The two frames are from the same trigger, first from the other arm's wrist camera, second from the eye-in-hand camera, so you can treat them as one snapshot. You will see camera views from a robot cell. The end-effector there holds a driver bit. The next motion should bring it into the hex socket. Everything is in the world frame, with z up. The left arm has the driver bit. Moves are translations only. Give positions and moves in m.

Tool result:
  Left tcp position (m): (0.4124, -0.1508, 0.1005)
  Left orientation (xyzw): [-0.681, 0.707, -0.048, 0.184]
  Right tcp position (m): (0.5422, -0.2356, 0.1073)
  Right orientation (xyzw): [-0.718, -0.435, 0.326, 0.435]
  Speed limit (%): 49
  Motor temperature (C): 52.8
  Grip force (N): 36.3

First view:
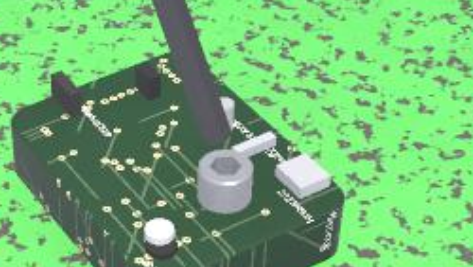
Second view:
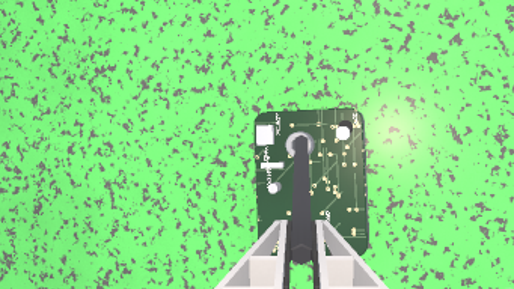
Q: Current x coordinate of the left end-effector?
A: 0.4124
